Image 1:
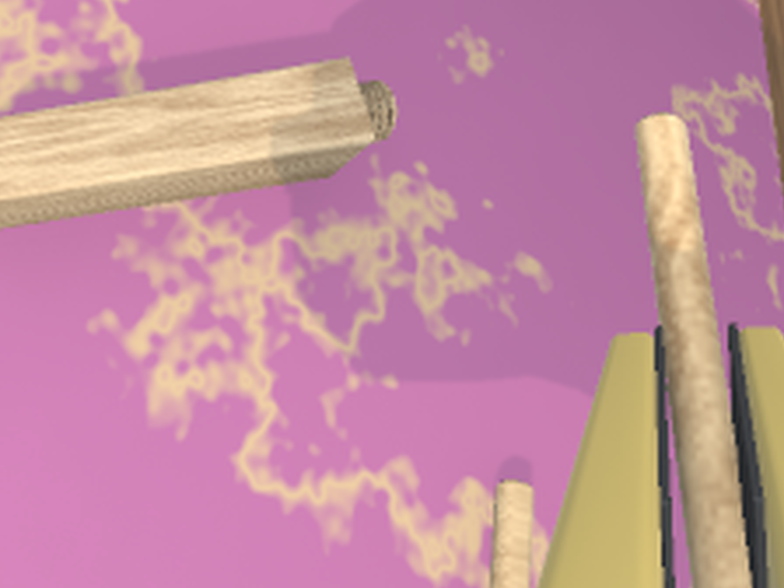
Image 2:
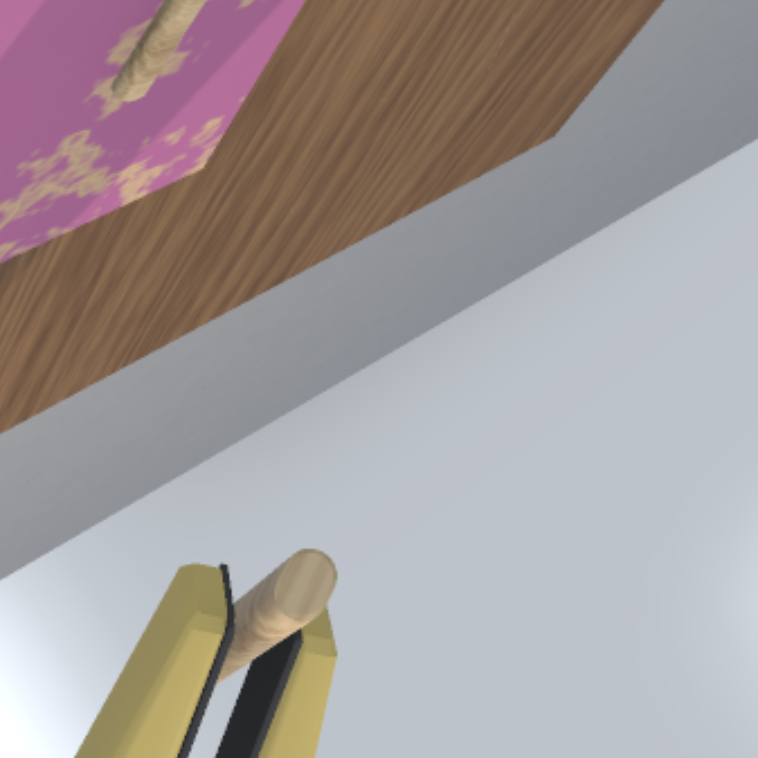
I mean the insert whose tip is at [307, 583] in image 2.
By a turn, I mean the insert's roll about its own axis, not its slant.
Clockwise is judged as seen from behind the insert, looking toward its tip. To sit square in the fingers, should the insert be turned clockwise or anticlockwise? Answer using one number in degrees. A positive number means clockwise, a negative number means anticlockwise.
17

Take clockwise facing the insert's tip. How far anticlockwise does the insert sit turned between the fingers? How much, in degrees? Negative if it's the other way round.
-17

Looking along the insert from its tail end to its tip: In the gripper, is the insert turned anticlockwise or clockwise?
Anticlockwise

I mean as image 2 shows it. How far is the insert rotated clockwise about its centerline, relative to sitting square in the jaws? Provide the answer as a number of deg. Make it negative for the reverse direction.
17
